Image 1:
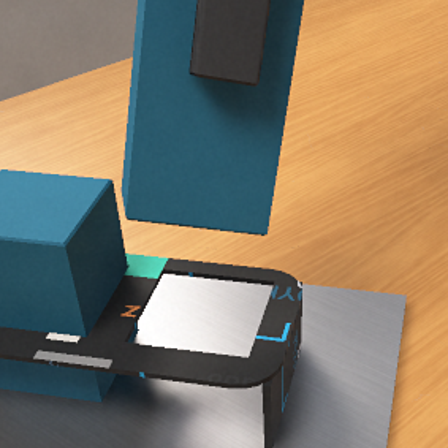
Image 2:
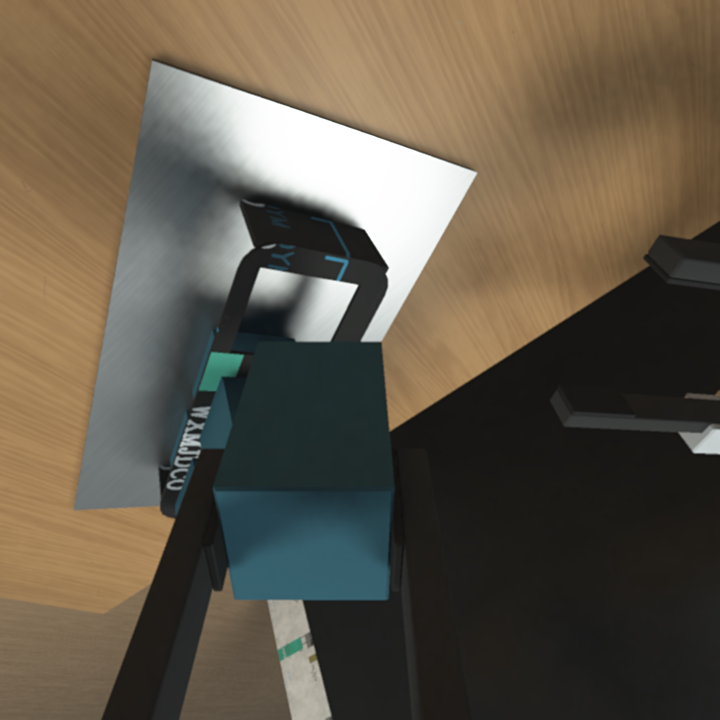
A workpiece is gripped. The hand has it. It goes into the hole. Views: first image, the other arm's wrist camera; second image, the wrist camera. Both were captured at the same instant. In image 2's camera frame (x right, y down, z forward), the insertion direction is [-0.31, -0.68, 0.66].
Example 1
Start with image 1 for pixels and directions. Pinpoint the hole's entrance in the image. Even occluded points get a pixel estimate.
[202, 310]
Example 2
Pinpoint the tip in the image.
[190, 213]
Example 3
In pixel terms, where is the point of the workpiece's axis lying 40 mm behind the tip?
[204, 90]
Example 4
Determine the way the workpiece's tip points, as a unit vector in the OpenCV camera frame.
[-0.16, 0.92, 0.36]
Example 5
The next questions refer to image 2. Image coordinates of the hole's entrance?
[294, 319]
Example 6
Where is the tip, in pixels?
[322, 390]
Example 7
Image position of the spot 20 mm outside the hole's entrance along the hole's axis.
[306, 350]
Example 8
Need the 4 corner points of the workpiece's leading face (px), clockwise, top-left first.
[261, 342], [379, 342], [376, 434], [270, 434]
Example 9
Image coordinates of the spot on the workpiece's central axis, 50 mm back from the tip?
[313, 484]
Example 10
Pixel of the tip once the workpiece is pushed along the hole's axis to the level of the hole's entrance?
[295, 321]
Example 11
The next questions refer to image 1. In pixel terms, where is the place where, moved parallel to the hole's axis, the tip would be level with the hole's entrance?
[200, 311]
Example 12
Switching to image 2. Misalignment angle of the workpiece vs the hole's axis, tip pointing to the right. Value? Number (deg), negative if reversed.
14.5
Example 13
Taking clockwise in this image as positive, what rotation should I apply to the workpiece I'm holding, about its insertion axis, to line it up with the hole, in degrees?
+22.2°
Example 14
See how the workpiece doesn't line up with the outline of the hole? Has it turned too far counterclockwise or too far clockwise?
counterclockwise
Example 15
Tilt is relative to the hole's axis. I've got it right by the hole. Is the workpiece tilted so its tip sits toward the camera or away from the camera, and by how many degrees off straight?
Tip away from the camera, 18.1°
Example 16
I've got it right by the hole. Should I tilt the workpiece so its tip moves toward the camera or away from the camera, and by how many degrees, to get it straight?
Tip toward the camera, 18.1°
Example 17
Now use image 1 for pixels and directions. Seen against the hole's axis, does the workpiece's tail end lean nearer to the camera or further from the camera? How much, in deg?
further, 19.5 degrees
